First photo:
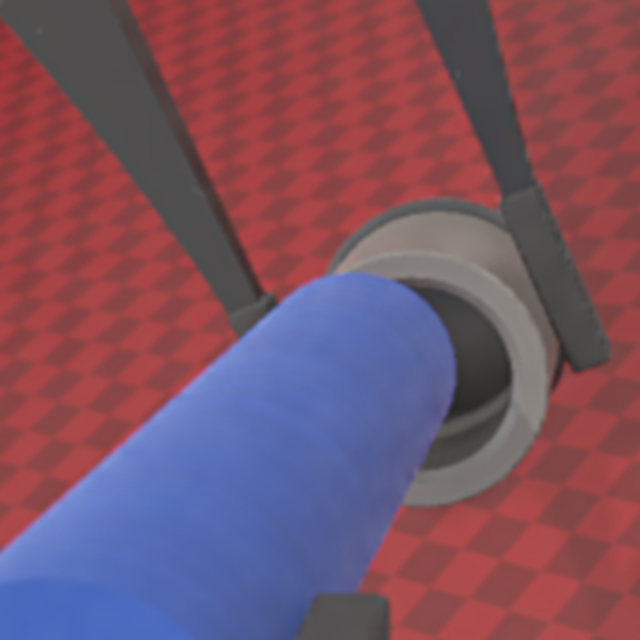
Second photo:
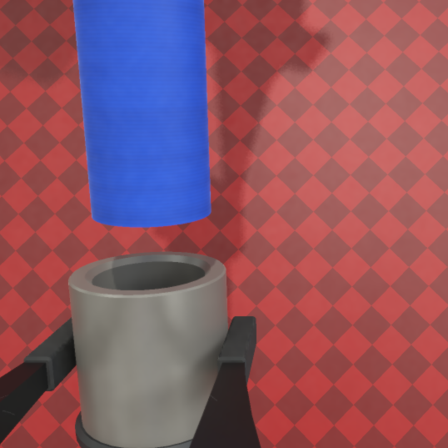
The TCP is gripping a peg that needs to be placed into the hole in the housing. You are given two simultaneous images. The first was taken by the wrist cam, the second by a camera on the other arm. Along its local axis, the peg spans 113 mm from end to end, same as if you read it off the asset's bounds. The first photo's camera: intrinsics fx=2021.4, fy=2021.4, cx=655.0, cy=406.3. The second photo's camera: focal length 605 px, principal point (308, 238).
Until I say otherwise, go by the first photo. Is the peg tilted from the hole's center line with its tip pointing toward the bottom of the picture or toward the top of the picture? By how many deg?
1.2 degrees down

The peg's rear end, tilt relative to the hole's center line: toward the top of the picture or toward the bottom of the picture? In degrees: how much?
1.2 degrees up

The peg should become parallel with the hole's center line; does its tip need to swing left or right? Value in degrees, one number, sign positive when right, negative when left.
-1.1

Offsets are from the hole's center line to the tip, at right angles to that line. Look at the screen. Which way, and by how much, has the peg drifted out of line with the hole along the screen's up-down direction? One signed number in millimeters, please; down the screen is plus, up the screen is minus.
-4.6 mm

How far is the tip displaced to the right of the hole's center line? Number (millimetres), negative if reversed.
-5.3

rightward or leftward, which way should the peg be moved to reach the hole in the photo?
rightward
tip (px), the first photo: (356, 370)
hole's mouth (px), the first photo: (417, 382)
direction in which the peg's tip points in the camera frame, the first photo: [0.01, -0.22, 0.98]
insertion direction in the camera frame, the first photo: [-0.01, -0.24, 0.97]
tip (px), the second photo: (152, 213)
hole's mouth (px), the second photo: (149, 270)
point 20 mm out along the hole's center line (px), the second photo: (143, 176)
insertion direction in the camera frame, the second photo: [0.00, 0.97, 0.24]
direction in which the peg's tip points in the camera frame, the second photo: [-0.01, 0.96, 0.26]
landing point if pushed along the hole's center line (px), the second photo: (156, 279)
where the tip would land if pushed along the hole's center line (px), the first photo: (372, 345)
